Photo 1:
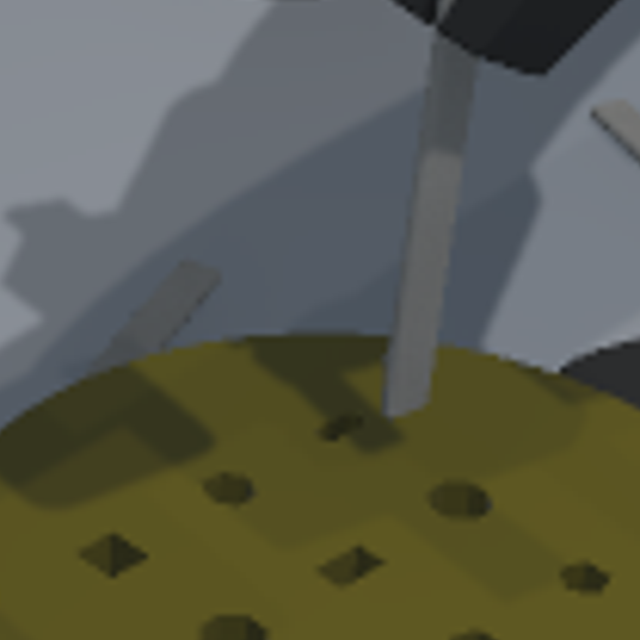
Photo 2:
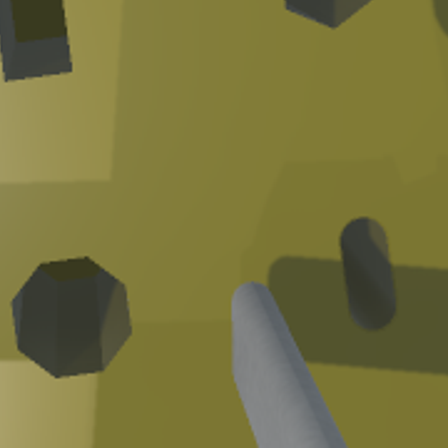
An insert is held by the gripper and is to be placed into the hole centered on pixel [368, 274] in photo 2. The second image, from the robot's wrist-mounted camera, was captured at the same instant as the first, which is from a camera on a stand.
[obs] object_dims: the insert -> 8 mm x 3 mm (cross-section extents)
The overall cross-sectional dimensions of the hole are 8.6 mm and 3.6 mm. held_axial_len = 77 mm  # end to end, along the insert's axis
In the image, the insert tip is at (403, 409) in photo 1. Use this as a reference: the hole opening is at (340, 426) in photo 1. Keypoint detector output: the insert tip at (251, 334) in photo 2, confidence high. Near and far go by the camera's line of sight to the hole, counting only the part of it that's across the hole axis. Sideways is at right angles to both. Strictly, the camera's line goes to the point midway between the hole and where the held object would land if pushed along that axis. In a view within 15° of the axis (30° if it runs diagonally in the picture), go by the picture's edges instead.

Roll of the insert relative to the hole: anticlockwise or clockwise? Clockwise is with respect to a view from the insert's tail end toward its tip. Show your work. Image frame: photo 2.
Across its tip, its midline runs from (239, 335) to (264, 334)
Matched to the hole, that would run from (239, 336) to (264, 332)
So it's rolled about 7° clockwise
Final answer: Clockwise

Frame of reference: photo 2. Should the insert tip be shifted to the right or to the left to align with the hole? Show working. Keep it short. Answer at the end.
Tip at (251, 334), hole at (368, 274)
Gap along the axis ≈ 7.9 mm
Pushed straight in, it lands at (241, 308)
Its miss has a component of 127.3 px to the left
Scale that way ≈ 13.05 px/mm
Offset = 127.3 / 13.05 = 9.8 mm
Final answer: Right

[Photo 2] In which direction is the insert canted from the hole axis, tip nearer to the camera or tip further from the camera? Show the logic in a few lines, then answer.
If it were straight, the insert would be seen about 15° from end-on
It's seen about 18° from end-on
Its tail end leans 18 - 15 = 3° further from the camera, so its tip points nearer to the camera
Final answer: Nearer
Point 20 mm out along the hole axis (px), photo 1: (353, 310)
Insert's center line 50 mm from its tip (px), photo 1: (448, 96)
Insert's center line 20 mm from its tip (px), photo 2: (293, 432)
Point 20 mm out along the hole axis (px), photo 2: (421, 342)
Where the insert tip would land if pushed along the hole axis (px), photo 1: (397, 455)
